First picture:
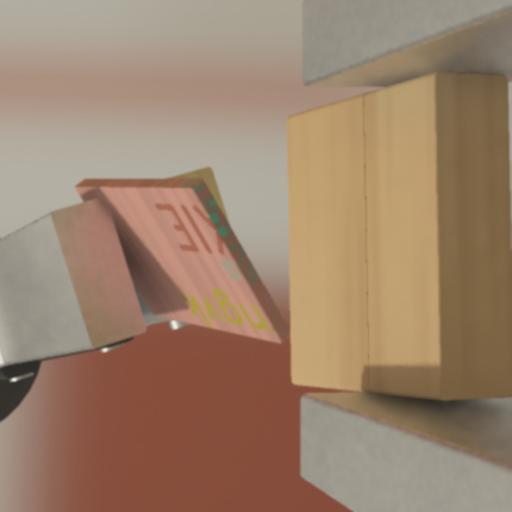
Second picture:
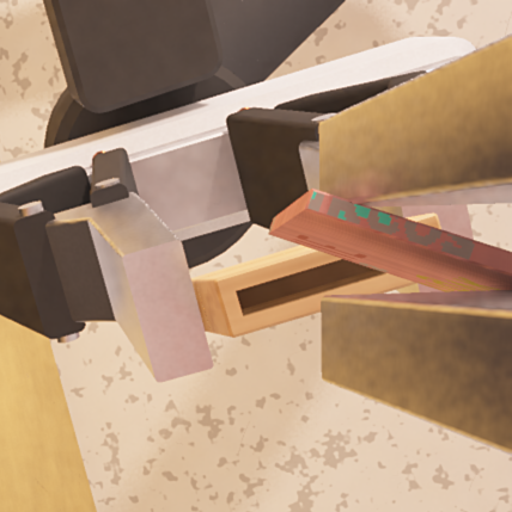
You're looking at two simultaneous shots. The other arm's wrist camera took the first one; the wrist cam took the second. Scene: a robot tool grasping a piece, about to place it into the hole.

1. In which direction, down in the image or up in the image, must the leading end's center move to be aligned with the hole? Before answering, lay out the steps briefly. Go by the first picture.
Leading end at (243, 262), hole at (319, 250)
Gap along the axis ≈ 13.0 mm
Pushed straight in, it lands at (305, 257)
Its miss has a component of 6.3 px down in the image
Scale that way ≈ 8.85 px/mm
Offset = 6.3 / 8.85 = 0.7 mm
Answer: Up

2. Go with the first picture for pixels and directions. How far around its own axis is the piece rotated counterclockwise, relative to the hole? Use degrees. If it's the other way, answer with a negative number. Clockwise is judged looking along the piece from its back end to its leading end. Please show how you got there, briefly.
Across its leading end, its midline runs from (197, 183) to (287, 338)
Matched to the hole, that would run from (248, 165) to (239, 358)
So it's rolled about 36° clockwise
Answer: -36

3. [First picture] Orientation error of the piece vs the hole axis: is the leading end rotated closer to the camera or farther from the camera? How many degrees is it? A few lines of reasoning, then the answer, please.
Leading end at (243, 262)
30 mm back along its center line: (125, 248)
If it were straight, that would be at (136, 271)
The difference has a component of 9.7 px closer to the camera
At about 6.11 px/mm, that's 9.7 / 6.11 = 1.6 mm
Its back end leans asin(1.6 / 30) = 3° that way, so its leading end points farther from the camera
Answer: Farther, 3 degrees

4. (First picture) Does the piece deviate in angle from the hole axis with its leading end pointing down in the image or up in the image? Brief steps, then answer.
Leading end at (243, 262)
30 mm back along its center line: (125, 248)
If it were straight, that would be at (136, 271)
The difference has a component of 23.6 px up in the image
At about 6.68 px/mm, that's 23.6 / 6.68 = 3.5 mm
Its back end leans asin(3.5 / 30) = 7° that way, so its leading end points down in the image
Answer: Down

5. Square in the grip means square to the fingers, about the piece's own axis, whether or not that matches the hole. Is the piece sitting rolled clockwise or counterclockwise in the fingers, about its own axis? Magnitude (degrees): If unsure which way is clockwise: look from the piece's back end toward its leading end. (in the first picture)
Clockwise, 20 degrees

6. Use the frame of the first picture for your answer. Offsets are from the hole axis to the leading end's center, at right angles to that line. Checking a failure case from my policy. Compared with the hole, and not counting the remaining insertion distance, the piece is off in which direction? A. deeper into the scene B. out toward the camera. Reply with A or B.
B

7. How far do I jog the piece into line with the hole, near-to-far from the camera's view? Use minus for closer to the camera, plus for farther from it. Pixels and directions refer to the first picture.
+1.9 mm

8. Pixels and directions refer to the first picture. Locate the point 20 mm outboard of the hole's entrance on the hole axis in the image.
(227, 258)

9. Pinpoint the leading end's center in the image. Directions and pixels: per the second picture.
(368, 258)

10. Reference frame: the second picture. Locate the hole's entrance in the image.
(333, 275)

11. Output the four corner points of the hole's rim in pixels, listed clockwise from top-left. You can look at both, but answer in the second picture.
(235, 290), (425, 234), (433, 260), (243, 317)

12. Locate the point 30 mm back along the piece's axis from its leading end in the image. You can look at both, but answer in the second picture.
(432, 241)

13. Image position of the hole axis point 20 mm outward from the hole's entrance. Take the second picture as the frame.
(386, 273)

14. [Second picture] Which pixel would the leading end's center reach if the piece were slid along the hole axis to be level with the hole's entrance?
(336, 260)

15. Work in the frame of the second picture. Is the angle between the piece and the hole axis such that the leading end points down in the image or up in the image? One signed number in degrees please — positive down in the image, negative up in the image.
2

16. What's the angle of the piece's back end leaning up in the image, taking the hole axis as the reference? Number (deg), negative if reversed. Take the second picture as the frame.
2
